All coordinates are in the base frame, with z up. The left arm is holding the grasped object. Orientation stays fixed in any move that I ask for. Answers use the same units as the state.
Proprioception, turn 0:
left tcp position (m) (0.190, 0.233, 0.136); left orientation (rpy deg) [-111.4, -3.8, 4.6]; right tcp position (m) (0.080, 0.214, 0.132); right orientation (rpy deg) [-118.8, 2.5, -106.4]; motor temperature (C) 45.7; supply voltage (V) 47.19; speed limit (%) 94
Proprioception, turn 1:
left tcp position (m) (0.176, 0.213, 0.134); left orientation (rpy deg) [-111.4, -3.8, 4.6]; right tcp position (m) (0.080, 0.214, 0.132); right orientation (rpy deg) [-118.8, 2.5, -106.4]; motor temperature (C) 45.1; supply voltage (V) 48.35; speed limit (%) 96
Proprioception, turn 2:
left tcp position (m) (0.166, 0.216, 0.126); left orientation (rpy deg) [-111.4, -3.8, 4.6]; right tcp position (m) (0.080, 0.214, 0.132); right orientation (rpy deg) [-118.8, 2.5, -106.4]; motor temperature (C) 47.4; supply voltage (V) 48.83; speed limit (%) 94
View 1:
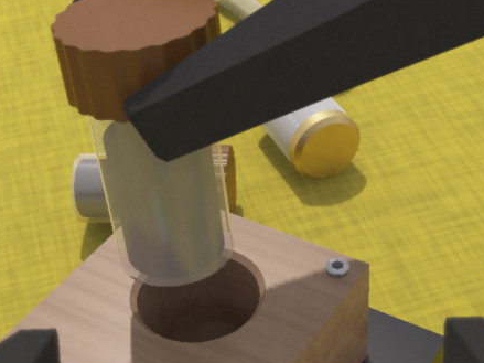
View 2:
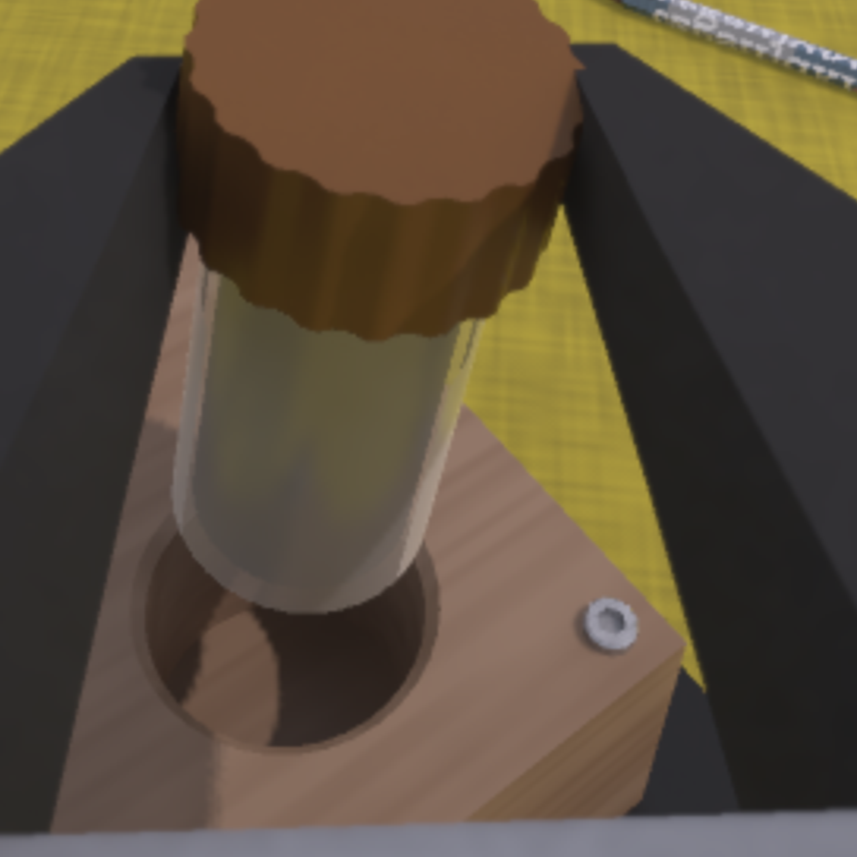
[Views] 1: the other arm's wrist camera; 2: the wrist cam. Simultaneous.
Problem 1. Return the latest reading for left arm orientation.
[-111.4, -3.8, 4.6]

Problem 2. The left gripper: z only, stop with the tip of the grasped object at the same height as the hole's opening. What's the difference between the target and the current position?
(0.000, 0.000, -0.012)

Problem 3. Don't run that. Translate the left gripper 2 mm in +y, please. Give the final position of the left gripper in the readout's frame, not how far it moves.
(0.166, 0.218, 0.126)
